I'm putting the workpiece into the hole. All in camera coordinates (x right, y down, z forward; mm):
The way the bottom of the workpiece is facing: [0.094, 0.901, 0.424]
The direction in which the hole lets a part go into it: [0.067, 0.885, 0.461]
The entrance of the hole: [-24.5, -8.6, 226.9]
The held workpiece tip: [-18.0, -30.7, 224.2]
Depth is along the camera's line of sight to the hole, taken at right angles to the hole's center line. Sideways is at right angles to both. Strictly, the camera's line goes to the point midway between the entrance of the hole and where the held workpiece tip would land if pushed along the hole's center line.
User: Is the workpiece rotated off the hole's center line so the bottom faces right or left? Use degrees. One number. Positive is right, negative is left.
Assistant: +1
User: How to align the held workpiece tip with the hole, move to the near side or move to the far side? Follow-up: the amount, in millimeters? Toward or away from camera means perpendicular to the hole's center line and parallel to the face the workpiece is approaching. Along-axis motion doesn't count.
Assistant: 6.7 mm to the near side
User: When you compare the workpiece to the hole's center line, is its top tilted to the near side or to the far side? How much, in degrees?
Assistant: 2 degrees to the far side
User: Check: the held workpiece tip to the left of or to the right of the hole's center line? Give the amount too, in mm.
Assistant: 8.8 mm right
